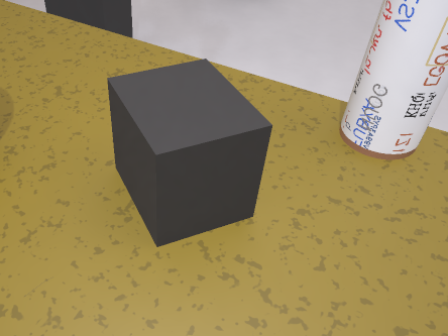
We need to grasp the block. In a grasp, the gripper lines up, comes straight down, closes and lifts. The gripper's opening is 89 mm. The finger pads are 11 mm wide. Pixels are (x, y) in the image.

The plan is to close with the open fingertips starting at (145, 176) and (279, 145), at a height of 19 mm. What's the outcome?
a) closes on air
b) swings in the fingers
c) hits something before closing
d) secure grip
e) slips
c
